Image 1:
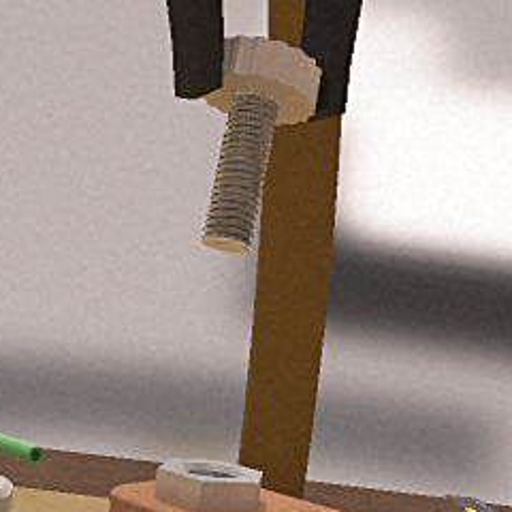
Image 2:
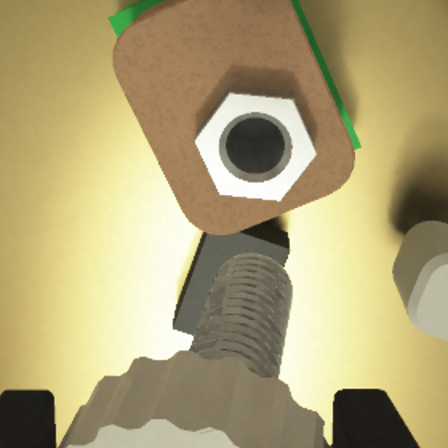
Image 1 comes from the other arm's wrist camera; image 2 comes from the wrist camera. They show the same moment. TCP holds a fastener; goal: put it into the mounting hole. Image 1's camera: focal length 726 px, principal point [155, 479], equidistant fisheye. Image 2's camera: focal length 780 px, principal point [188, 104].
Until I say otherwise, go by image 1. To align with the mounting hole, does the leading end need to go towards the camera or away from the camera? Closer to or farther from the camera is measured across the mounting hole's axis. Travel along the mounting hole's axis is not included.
Towards
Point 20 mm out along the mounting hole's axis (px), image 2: [256, 170]
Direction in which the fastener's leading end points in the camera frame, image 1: [-0.21, 0.97, 0.11]
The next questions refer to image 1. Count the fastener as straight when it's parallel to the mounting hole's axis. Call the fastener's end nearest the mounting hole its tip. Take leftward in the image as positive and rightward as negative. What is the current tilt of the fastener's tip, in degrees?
6°
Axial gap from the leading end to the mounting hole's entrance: 0.0681 m
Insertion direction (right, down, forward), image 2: [0.07, -0.23, 0.97]
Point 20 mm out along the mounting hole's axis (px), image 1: [218, 404]
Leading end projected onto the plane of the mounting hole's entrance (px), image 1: [201, 463]
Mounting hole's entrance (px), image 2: [255, 147]
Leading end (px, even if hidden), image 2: [254, 287]
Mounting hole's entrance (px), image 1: [211, 469]
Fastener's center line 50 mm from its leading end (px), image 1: [255, 102]
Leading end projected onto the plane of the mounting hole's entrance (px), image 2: [252, 176]
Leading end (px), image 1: [225, 246]
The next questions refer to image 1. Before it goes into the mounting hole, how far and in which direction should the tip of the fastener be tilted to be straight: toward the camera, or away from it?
7° away from the camera
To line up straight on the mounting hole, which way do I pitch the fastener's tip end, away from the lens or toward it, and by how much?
Away from the lens, 7°
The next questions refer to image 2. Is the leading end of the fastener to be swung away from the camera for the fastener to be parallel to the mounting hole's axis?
Yes
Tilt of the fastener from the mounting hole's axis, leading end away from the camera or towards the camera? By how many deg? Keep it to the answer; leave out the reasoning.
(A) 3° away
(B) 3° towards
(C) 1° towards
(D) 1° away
B
